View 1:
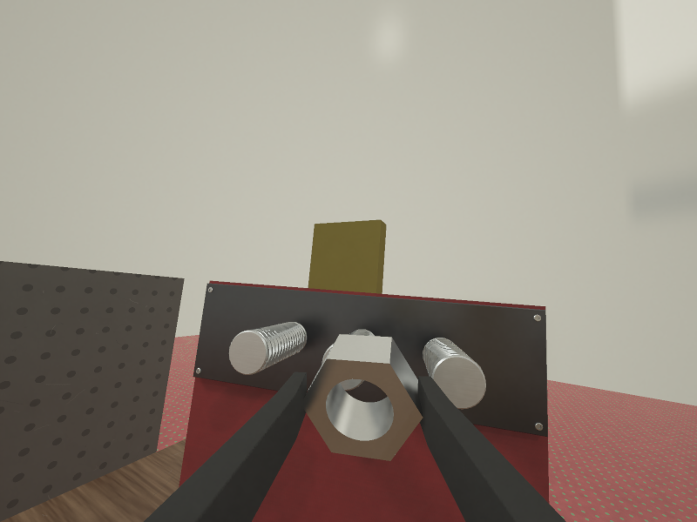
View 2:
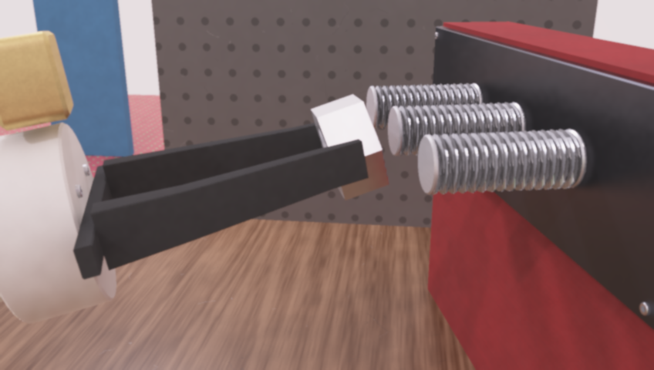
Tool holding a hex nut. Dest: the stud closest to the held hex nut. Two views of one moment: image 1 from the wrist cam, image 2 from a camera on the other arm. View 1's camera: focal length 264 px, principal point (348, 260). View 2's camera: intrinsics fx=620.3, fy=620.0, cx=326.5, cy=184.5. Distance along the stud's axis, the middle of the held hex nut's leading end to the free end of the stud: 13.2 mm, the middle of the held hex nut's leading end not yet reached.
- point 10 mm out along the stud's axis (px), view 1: (338, 371)
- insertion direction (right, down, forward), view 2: [0.99, -0.04, 0.13]
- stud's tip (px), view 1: (343, 366)
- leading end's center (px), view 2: (371, 138)
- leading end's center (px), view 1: (366, 376)
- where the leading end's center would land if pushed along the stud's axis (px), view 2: (400, 137)
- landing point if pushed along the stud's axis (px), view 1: (370, 369)
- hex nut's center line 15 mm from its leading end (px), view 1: (361, 400)
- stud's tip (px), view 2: (393, 131)
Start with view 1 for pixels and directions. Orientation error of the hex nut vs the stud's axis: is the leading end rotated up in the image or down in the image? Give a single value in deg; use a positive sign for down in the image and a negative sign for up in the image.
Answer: -18
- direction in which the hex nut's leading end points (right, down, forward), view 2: [0.94, -0.34, 0.04]
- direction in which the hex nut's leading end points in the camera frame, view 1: [0.19, -0.17, 0.97]
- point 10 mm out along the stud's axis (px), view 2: (372, 131)
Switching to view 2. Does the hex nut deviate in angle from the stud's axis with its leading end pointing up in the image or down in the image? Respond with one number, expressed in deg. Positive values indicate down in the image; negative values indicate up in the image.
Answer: -18
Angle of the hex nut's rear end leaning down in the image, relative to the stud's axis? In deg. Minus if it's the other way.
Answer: 18
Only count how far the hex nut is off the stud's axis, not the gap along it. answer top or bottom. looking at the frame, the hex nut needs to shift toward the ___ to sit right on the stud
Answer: top
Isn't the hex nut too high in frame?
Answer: No
